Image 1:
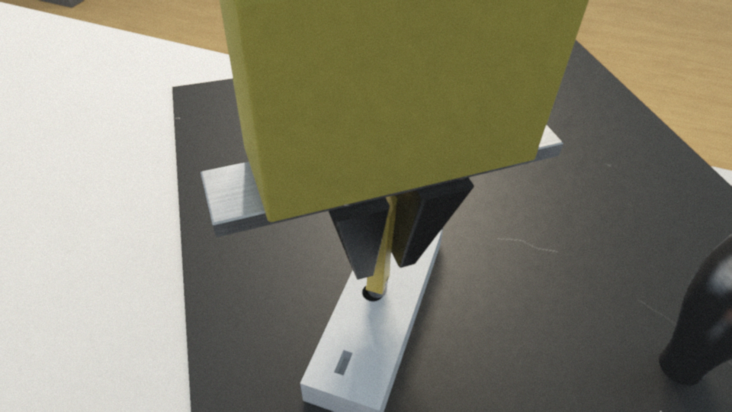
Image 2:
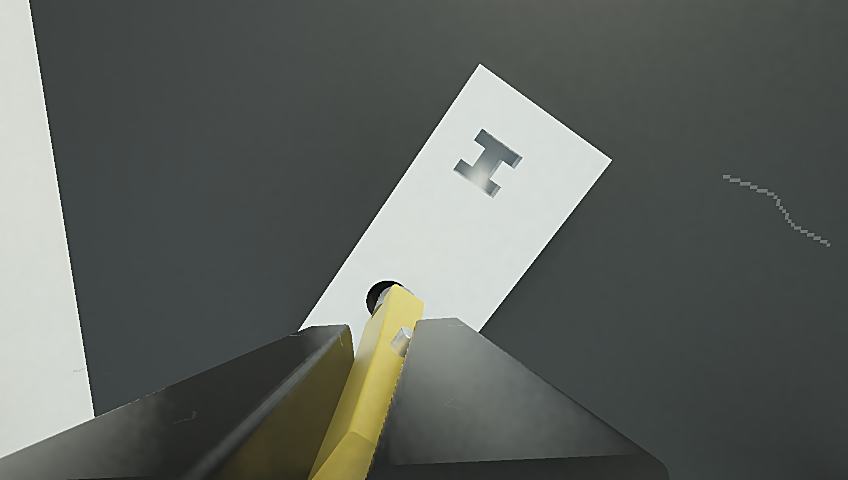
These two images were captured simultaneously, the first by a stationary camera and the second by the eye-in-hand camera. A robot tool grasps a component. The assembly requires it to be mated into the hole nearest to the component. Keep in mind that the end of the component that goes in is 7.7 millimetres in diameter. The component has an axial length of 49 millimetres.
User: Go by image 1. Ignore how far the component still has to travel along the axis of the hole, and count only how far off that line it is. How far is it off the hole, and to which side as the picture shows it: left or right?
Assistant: 2 mm to the right
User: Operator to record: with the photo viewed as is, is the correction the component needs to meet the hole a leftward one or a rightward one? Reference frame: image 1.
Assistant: Leftward
